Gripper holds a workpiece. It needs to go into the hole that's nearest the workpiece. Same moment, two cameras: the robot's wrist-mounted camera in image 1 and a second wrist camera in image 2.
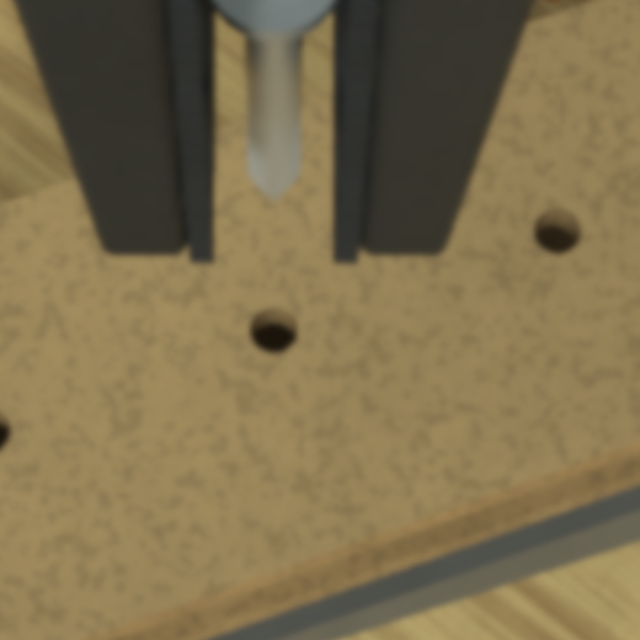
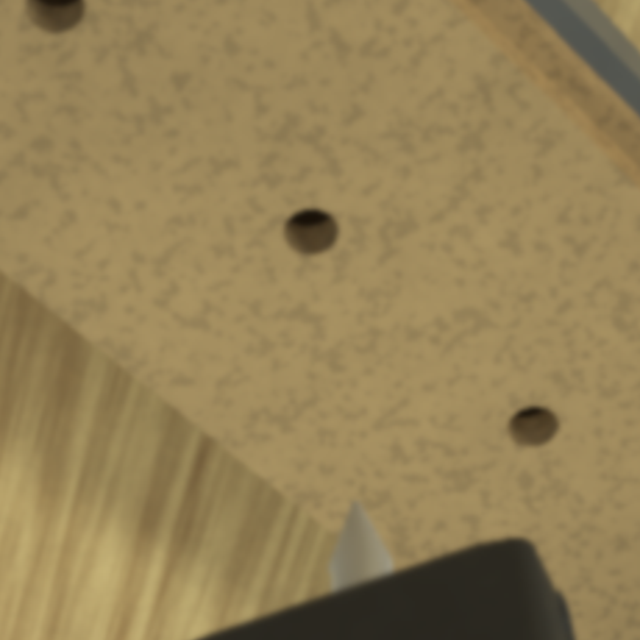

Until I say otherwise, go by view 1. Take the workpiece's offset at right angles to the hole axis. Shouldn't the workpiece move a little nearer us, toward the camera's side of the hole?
No
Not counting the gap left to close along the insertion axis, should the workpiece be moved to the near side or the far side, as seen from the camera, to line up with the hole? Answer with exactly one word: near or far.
far
